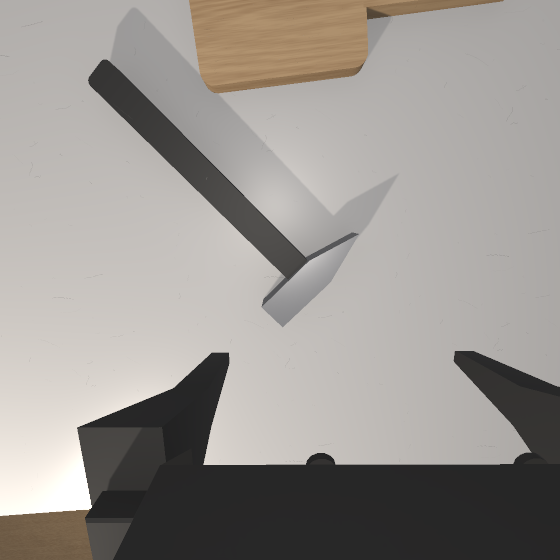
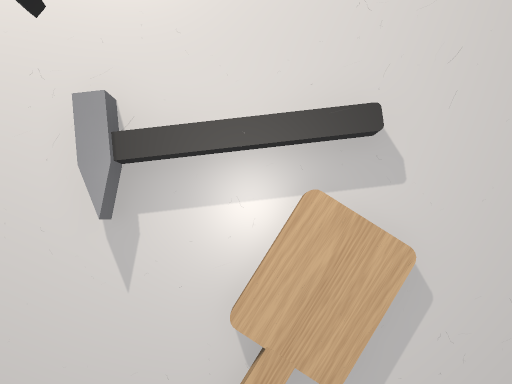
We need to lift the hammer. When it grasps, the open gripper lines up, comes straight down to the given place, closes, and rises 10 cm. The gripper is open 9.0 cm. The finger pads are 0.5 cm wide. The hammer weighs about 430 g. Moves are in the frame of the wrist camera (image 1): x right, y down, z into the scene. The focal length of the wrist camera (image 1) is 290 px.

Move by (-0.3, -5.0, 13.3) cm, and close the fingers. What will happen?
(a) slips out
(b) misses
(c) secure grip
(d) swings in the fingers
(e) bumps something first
a

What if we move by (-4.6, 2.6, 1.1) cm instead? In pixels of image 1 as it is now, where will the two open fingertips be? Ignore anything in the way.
(129, 410) and (334, 409)

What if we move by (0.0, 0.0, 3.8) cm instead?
(241, 338) and (410, 337)

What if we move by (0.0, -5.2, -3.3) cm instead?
(209, 209) and (523, 205)

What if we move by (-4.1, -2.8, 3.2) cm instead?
(159, 285) and (335, 283)

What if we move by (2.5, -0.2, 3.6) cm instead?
(288, 335) and (460, 334)

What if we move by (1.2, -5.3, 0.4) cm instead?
(260, 227) and (478, 224)

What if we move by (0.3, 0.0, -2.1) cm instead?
(227, 373) and (501, 372)
